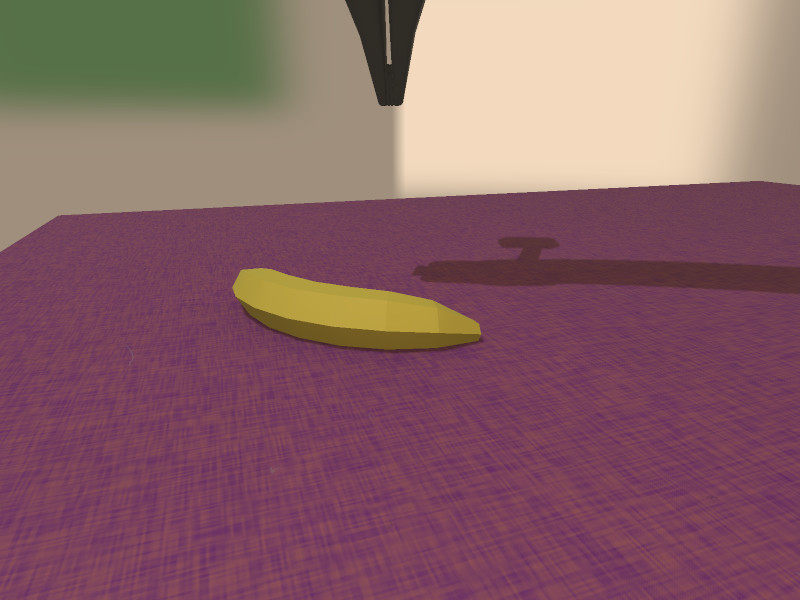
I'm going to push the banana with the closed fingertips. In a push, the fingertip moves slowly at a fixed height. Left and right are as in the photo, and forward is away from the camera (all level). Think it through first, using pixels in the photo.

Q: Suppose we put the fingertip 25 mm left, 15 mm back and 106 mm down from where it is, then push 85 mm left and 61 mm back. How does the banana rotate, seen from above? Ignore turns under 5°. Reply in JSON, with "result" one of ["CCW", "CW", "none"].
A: Center of mass: (318, 306)
Path: (353, 276) to (189, 308)
Looking along the push, its line passes 40 mm right of the center of mass.
Pushing on the right turns it counterclockwise.
Answer: {"result": "CCW"}
